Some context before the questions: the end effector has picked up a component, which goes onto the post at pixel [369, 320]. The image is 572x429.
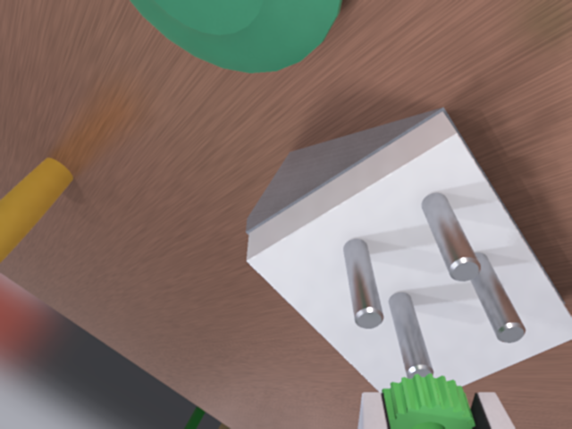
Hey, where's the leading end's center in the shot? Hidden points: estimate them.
(420, 401)
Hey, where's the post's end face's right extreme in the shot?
(381, 318)
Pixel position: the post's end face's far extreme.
(371, 328)
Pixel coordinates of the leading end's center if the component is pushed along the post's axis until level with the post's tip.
(402, 334)
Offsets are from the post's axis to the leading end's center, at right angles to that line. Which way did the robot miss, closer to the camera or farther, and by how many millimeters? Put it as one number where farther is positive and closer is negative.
+8.3 mm
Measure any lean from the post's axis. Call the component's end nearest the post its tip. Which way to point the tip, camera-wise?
Away from the camera.
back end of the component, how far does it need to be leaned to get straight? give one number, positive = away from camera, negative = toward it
-2°
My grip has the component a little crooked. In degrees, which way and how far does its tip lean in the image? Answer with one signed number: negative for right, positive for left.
-2°
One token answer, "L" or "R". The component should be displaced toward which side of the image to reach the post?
L
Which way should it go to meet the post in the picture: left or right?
Left
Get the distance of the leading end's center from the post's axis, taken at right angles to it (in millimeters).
12.0
